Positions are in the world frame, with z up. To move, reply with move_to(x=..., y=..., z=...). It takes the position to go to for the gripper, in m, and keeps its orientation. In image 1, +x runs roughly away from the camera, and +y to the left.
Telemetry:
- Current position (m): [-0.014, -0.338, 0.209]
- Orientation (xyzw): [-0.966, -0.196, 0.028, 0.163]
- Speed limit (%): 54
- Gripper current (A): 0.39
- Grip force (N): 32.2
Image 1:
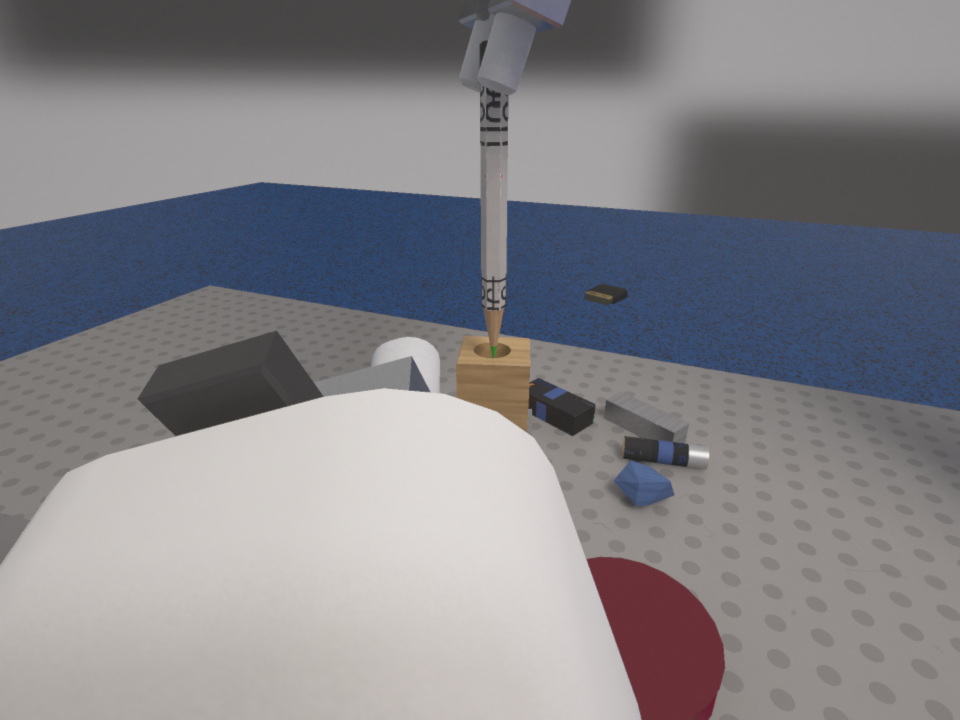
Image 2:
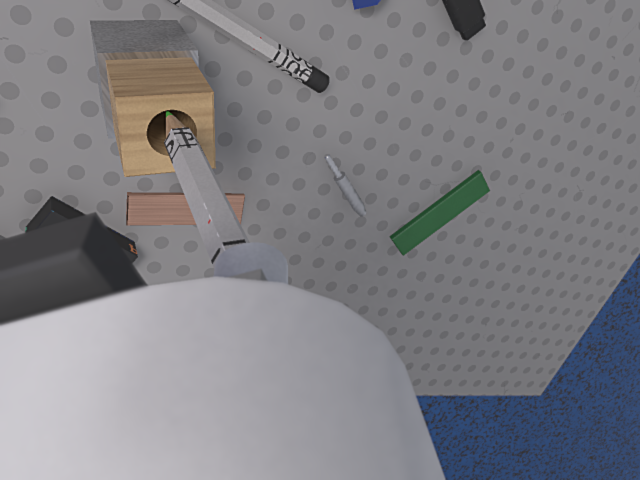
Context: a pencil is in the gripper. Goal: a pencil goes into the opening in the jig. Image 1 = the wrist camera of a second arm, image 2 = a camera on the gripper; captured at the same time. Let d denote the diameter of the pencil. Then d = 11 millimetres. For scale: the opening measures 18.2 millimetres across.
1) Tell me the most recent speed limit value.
54%
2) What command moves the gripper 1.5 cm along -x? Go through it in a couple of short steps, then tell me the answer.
Now at [-0.014, -0.338, 0.209]
Move by [-0.015, 0.000, 0.000]
x: -0.014 - 0.015 = -0.029
y: -0.338 + 0.000 = -0.338
z: 0.209 + 0.000 = 0.209
So: move_to(x=-0.029, y=-0.338, z=0.209)
